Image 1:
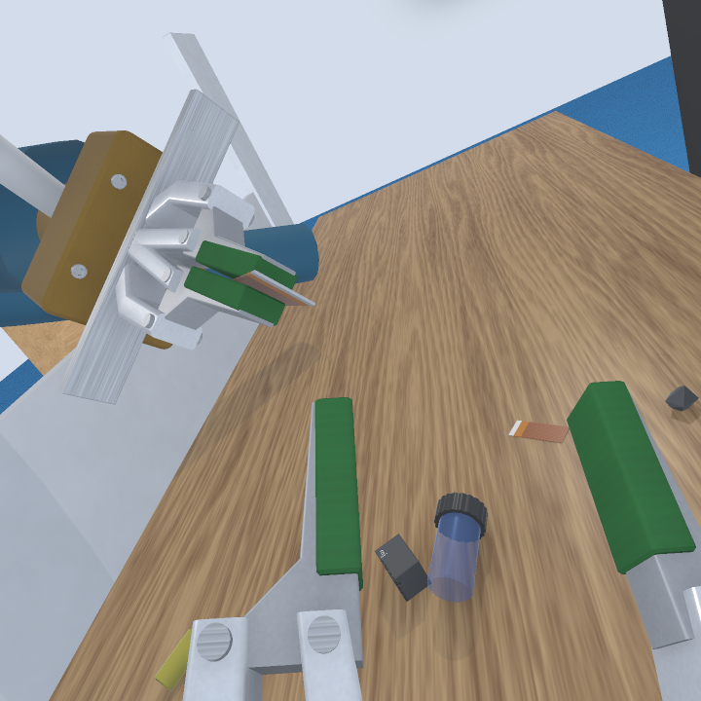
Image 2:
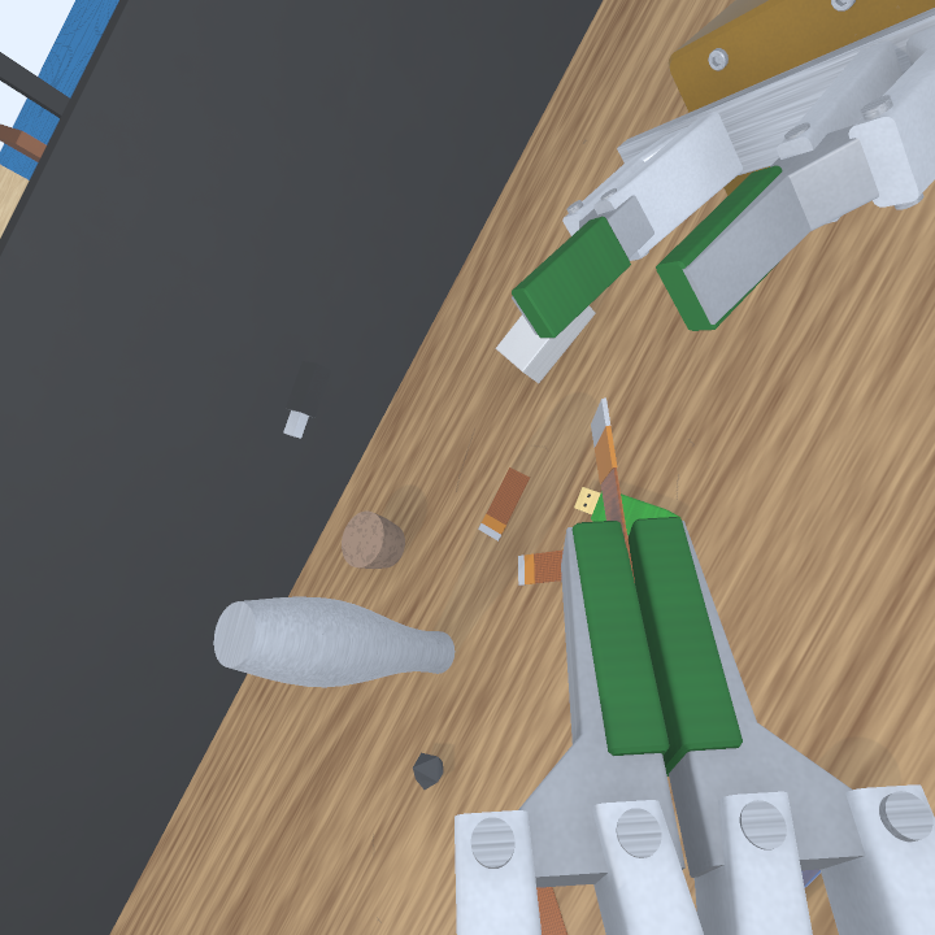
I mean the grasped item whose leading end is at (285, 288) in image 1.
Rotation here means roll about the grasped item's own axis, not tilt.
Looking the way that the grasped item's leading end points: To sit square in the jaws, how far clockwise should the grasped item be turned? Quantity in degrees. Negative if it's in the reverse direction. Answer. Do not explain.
4

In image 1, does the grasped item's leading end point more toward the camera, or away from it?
Toward

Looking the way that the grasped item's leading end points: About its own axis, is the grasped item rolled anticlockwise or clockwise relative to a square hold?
Anticlockwise
